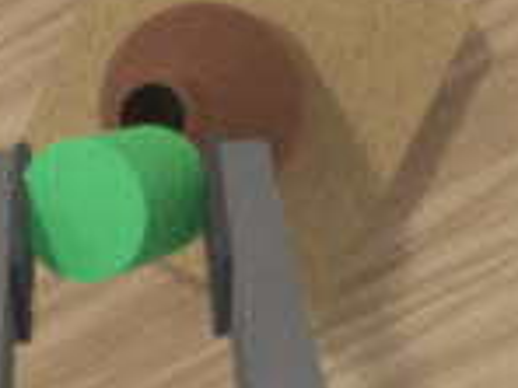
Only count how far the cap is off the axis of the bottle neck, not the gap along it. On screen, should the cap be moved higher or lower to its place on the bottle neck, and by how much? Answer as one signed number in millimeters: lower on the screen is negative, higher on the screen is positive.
+8.8 mm

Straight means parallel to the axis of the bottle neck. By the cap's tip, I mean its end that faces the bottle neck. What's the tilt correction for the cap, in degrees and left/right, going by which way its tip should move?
16° left
